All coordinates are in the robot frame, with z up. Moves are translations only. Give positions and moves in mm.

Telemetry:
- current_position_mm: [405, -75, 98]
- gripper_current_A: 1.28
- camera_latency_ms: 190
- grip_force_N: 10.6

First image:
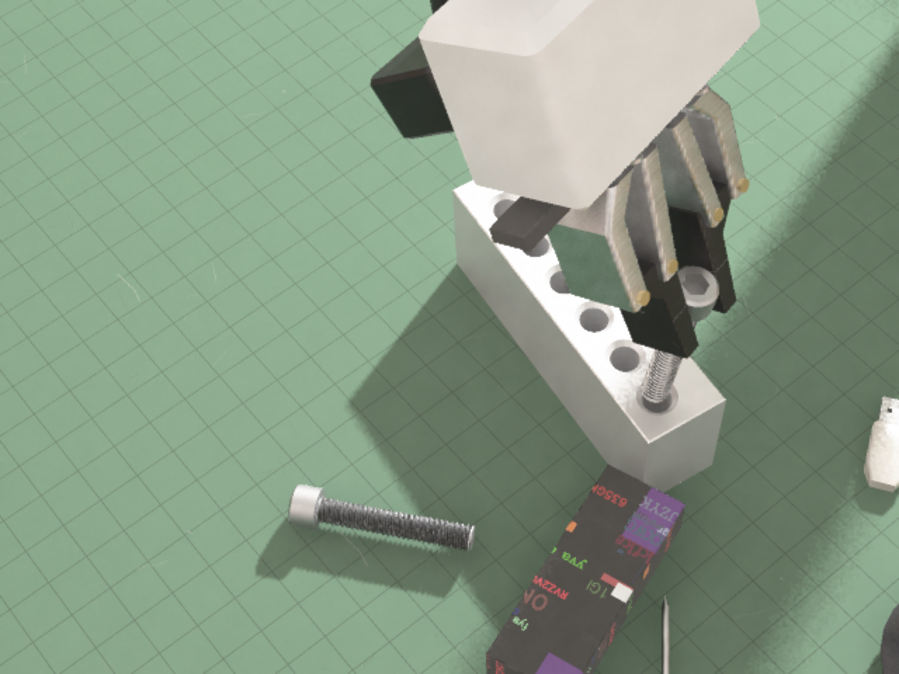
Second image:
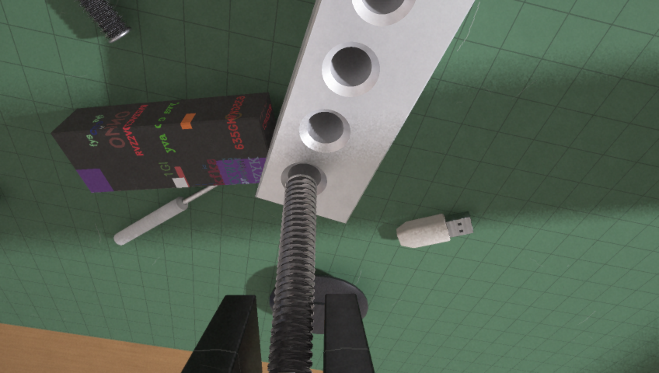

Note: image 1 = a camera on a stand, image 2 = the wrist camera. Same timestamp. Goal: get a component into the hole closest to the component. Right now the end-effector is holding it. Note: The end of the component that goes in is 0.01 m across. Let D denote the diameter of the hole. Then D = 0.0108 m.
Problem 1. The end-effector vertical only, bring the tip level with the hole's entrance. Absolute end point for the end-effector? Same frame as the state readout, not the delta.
[405, -75, 95]

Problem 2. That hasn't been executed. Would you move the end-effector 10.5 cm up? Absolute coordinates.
[405, -75, 203]
